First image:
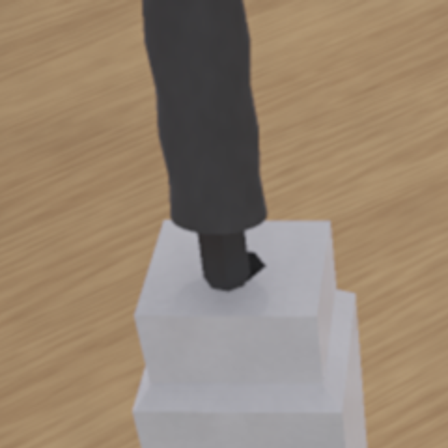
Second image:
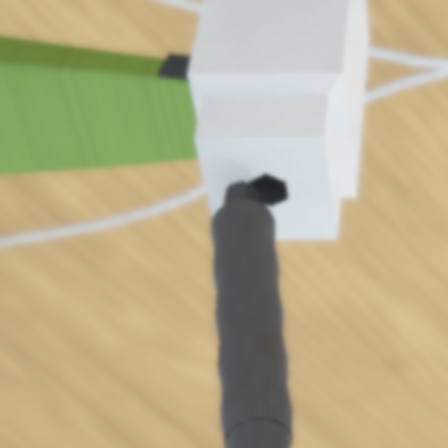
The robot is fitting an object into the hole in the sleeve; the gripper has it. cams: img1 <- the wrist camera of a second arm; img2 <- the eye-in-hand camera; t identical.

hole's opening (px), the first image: (236, 266)
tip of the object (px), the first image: (227, 283)
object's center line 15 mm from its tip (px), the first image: (204, 94)
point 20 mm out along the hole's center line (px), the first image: (199, 24)
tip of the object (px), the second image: (240, 190)
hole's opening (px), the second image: (268, 190)
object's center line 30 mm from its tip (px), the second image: (255, 400)
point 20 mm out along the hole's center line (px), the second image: (250, 325)
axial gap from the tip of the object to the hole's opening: 0.4 mm
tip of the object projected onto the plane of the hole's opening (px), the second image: (240, 188)
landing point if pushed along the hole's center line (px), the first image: (228, 287)
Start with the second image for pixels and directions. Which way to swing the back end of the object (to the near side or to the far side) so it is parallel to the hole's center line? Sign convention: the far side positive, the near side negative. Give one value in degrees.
2
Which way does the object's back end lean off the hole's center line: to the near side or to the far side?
near side
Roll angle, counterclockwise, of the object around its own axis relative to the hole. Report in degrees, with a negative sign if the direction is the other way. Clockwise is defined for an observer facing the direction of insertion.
-19
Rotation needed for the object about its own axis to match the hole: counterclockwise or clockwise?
counterclockwise
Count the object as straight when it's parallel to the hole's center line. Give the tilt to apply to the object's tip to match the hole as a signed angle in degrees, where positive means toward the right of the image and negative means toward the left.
+8°
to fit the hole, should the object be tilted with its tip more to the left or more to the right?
right
